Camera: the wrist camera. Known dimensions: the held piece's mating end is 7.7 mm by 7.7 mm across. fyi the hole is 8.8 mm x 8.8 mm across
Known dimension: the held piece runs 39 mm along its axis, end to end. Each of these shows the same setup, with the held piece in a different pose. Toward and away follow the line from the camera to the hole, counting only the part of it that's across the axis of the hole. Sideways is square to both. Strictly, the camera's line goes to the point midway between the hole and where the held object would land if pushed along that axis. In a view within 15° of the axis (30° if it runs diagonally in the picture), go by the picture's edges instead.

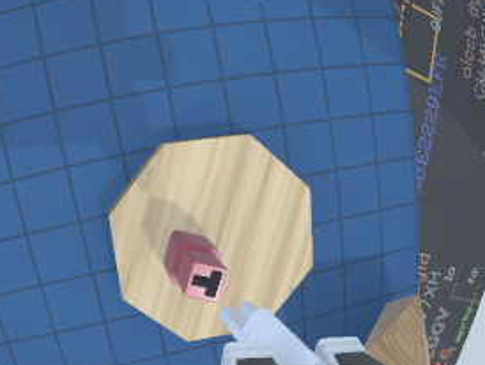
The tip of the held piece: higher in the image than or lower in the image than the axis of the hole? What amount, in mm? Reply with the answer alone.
higher, 1.1 mm
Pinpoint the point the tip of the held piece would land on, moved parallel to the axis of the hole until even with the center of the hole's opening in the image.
[209, 278]

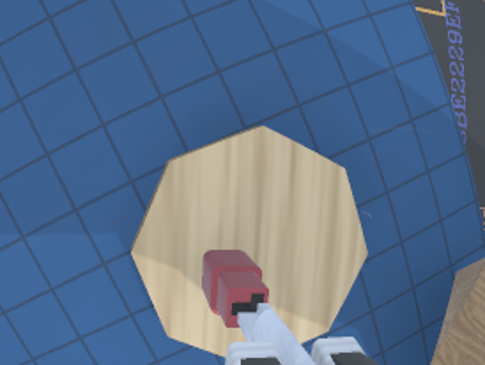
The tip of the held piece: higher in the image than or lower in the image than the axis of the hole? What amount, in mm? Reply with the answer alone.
lower, 0.1 mm
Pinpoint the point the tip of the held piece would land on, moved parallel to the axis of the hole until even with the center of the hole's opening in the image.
[247, 309]

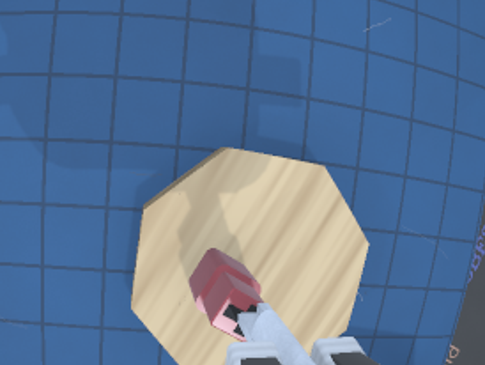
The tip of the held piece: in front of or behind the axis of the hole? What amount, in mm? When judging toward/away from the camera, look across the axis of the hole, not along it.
behind, 1.8 mm
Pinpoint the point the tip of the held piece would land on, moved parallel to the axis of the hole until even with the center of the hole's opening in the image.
[251, 316]

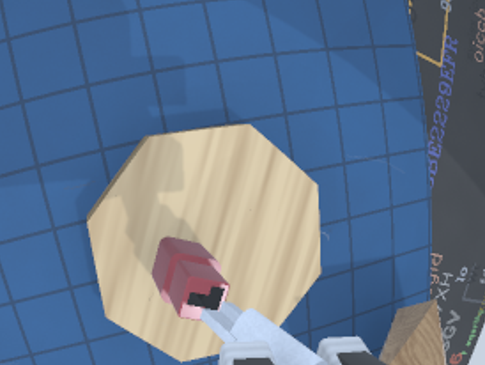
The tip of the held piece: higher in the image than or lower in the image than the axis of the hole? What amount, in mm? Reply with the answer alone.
lower, 1.6 mm
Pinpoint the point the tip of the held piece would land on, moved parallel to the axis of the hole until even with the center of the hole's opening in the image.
[208, 306]

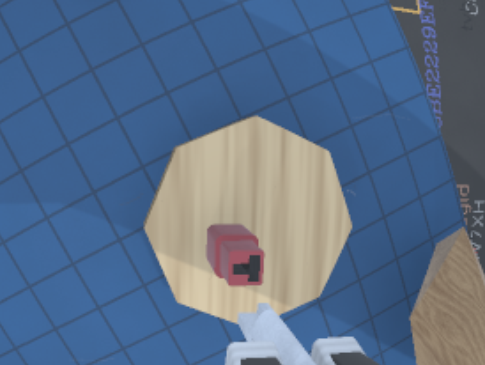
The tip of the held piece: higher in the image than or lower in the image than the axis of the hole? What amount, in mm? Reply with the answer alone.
lower, 4.3 mm
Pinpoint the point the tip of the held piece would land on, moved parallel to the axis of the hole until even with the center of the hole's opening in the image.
[230, 281]

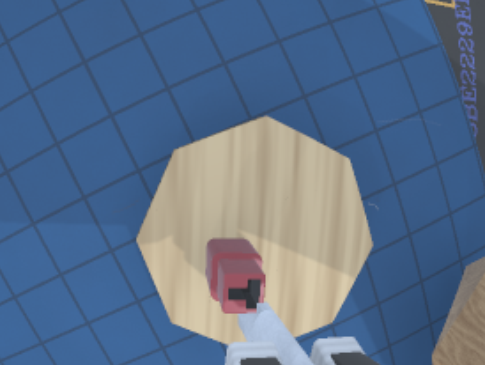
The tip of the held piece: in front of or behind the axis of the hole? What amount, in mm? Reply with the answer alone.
behind, 3.2 mm
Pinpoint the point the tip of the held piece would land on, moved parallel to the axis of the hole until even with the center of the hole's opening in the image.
[246, 304]

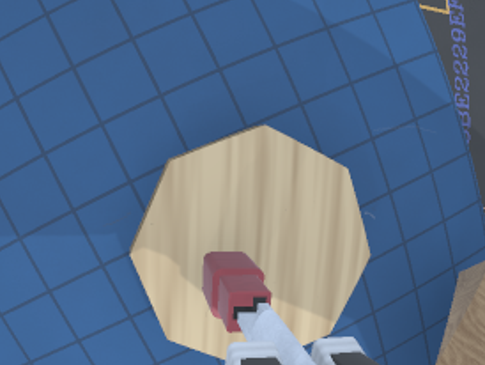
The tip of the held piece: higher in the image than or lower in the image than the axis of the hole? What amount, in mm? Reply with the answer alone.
0.0 mm
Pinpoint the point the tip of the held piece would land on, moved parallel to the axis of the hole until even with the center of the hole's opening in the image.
[249, 312]

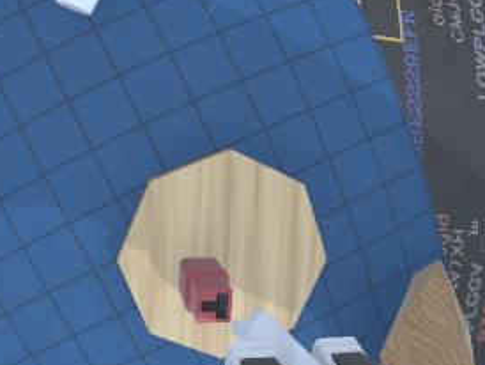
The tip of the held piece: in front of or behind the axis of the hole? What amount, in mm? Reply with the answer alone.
in front, 3.3 mm
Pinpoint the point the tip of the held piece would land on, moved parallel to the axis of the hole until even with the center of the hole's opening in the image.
[223, 289]
